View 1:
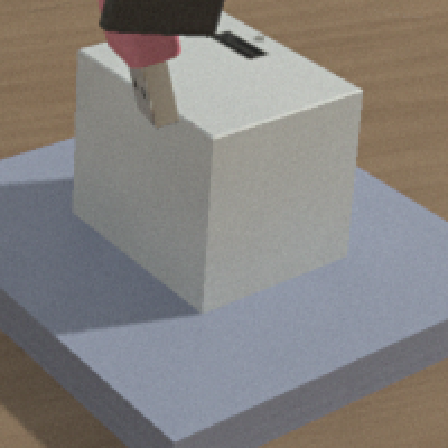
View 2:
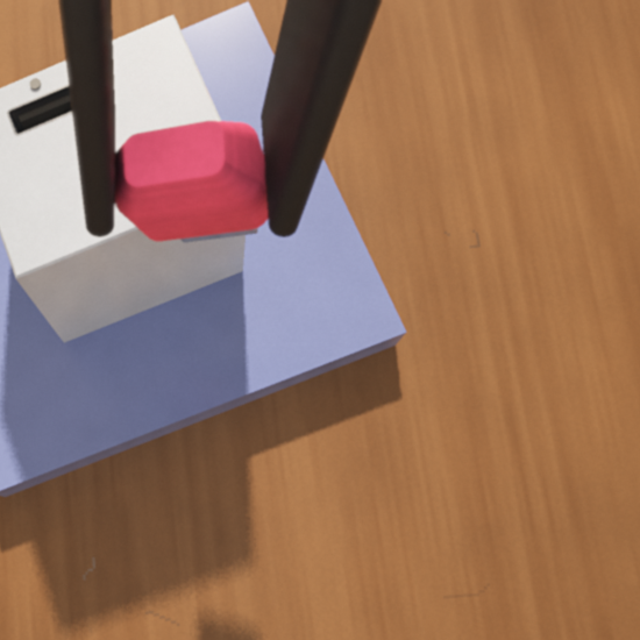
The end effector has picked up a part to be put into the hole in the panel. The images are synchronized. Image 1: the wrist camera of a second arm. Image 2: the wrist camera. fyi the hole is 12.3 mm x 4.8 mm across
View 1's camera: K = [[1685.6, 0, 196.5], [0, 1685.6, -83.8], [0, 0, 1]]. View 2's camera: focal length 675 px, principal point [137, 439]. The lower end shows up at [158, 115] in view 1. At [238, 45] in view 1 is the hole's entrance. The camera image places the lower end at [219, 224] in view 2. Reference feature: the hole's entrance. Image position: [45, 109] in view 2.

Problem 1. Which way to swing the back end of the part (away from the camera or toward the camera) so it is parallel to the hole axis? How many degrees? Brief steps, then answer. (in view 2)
If it were straight, the part would be seen about 27° from end-on
It's seen about 18° from end-on
Its back end leans 27 - 18 = 9° toward the camera, so its lower end points away from the camera
So: away, 9 degrees
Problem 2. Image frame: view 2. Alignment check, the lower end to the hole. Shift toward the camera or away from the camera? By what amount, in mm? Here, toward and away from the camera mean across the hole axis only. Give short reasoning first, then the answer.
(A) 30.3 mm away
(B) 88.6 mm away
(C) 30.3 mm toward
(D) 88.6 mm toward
View 2: lower end at [219, 224], hole at [45, 109]
View 1: lower end at [158, 115], hole at [238, 45]
Let g be the gap along the axis, d the offset away from view 2's camera, and s the offset to the right in view 2
s ≈ 23.4 mm
In view 2 it looks -24.6 mm out along the axis: 0.62 g + 0.78 d - 0.11 s = -24.6
In view 1 it looks -12.8 mm out along the axis: 0.91 g + 0.23 d - 0.35 s = -12.8
Solving: g = 2.6 mm, d = -30.3 mm
So: A
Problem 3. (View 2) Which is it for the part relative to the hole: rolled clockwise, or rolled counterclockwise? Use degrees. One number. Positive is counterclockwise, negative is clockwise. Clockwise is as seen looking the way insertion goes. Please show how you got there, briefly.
Across its lower end, its midline runs from [182, 229] to [257, 219]
Matched to the hole, that would run from [184, 241] to [254, 206]
So it's rolled about 20° clockwise
So: -20
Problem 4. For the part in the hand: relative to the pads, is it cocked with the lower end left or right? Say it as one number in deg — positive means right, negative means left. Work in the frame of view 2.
17
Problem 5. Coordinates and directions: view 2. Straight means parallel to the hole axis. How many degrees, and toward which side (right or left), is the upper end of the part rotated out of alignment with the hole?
12° to the left
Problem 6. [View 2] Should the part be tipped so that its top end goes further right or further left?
right
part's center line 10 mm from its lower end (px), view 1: [146, 61]
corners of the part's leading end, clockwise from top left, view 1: [137, 108], [161, 101], [181, 122], [155, 129]
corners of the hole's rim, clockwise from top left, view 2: [8, 111], [73, 83], [82, 106], [16, 134]
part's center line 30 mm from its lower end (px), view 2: [175, 157]
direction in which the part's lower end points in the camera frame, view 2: [0.29, -0.05, 0.96]
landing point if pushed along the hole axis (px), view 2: [219, 231]
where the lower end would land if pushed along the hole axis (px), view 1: [158, 128]
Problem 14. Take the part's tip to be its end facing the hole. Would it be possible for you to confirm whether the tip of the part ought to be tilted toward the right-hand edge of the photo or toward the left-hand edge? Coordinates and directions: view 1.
It ought to be tilted toward the left-hand edge.
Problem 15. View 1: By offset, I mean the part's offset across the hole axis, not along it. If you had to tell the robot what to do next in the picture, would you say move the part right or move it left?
I'd say move it right.
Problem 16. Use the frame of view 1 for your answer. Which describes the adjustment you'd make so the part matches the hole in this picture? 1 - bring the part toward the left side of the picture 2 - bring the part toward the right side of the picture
2
